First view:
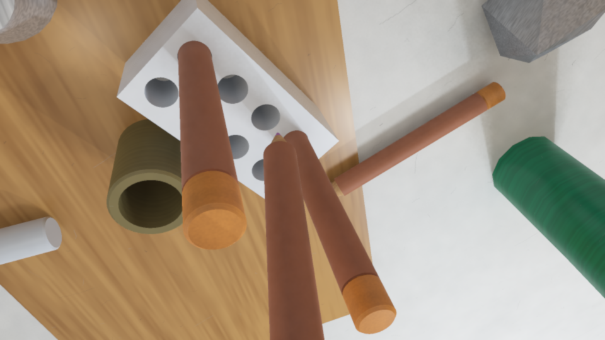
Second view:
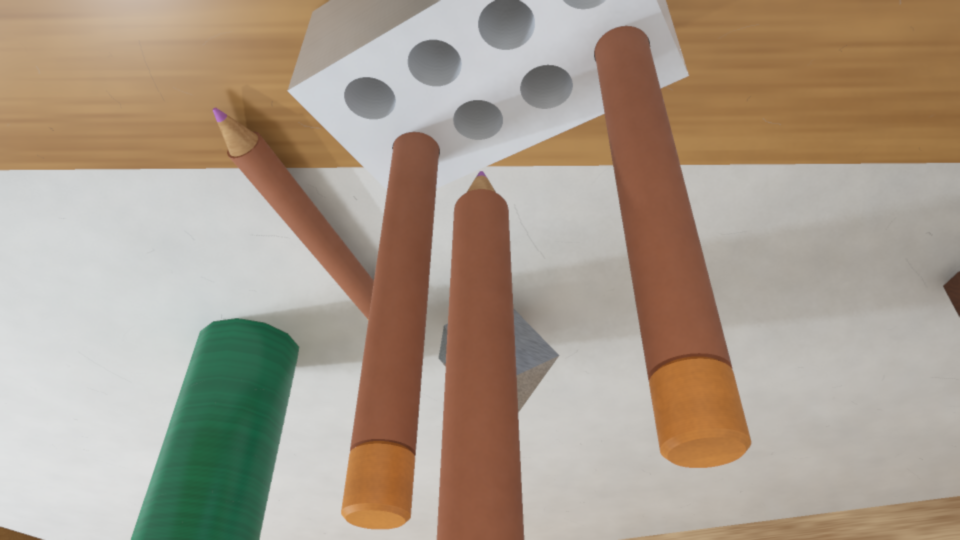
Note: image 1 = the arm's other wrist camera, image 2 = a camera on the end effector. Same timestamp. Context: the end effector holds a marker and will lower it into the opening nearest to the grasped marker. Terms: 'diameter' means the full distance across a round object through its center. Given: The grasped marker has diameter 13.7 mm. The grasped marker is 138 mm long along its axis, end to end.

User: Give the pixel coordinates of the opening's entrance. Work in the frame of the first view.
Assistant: (265, 117)
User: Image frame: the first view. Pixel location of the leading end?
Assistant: (277, 133)
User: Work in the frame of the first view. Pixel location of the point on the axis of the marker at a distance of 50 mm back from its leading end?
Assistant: (284, 208)
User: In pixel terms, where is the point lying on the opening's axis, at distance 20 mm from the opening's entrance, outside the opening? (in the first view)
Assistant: (273, 138)
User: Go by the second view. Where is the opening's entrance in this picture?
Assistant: (478, 120)
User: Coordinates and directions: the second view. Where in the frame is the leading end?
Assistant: (481, 172)
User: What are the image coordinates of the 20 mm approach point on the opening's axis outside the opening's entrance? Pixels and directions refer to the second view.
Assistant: (477, 168)
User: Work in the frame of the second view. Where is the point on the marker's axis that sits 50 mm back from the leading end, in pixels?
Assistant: (481, 306)
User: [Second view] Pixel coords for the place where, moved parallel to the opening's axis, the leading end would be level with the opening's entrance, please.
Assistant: (482, 127)
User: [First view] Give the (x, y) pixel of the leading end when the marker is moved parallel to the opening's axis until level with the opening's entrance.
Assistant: (269, 114)
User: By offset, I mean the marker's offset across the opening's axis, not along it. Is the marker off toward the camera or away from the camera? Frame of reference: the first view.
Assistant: toward the camera
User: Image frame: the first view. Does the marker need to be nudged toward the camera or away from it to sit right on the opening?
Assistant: Away from it
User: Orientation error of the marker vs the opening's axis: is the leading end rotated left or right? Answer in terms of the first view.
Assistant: right
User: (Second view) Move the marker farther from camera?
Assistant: No
